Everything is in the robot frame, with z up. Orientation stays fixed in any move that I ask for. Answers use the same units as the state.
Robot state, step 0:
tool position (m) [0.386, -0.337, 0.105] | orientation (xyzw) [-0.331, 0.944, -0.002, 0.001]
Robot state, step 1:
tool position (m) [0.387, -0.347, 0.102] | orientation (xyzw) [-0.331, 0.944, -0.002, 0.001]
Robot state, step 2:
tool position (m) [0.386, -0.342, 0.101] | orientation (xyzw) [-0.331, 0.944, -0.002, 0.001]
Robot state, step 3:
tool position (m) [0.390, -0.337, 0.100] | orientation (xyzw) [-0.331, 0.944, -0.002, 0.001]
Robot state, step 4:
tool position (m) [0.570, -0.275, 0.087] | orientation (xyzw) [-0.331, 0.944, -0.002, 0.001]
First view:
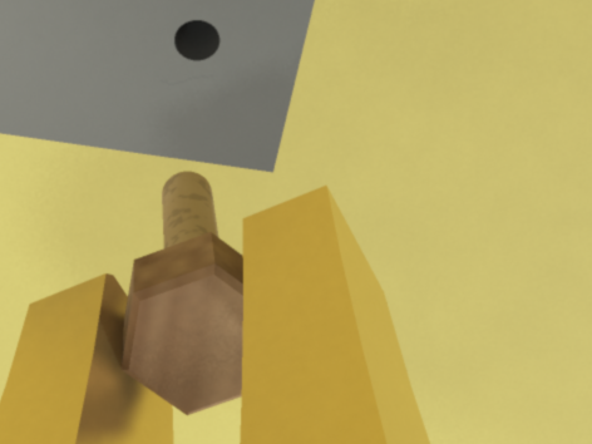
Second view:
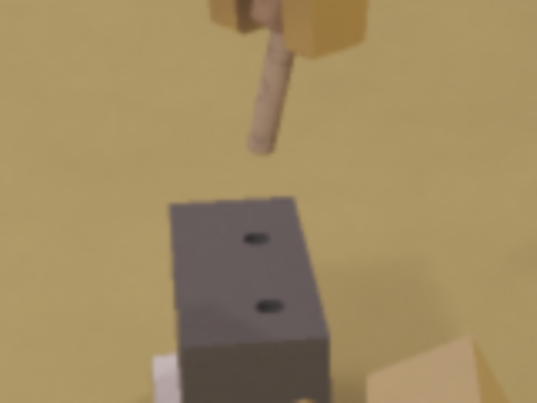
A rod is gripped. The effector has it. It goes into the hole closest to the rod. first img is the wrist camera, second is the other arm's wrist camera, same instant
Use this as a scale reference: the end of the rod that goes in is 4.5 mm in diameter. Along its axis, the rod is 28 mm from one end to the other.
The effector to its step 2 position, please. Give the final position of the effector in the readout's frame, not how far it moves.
[0.386, -0.342, 0.101]
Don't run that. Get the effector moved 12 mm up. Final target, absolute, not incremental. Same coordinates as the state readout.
[0.570, -0.275, 0.099]
